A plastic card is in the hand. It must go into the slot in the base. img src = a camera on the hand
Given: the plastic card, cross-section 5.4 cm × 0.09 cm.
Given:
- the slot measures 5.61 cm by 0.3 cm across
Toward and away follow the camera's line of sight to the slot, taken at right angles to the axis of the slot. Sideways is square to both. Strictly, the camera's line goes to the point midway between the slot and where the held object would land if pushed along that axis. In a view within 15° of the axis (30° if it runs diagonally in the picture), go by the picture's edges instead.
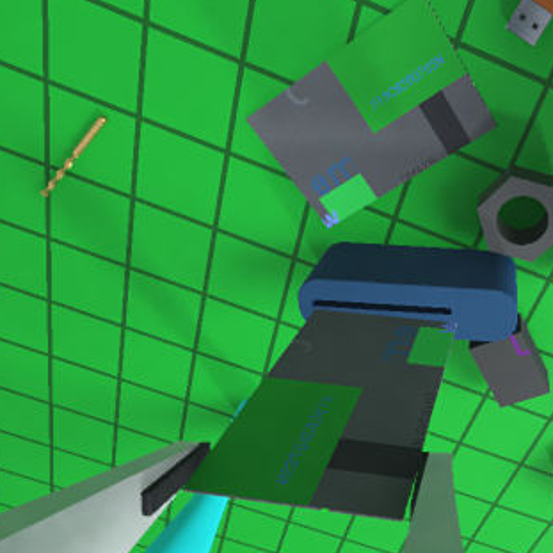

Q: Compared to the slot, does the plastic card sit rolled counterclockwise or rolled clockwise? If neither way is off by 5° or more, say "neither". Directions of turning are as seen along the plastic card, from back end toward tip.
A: neither
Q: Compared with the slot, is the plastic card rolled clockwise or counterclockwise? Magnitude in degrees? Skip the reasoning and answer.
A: 0°
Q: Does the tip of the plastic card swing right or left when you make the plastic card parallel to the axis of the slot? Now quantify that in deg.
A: 3° left
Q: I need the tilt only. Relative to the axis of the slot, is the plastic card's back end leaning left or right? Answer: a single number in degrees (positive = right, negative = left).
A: -3
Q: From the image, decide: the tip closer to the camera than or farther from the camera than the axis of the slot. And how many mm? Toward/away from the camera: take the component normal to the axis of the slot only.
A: 5.4 mm closer
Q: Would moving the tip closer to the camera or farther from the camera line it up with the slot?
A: farther
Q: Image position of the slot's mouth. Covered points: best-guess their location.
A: (380, 307)
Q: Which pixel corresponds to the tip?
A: (385, 316)
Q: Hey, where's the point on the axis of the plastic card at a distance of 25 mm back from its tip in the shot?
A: (365, 355)
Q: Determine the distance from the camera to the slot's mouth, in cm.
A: 21.5 cm
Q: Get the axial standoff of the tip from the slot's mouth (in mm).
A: 13.1
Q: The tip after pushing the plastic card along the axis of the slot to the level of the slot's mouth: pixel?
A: (391, 299)
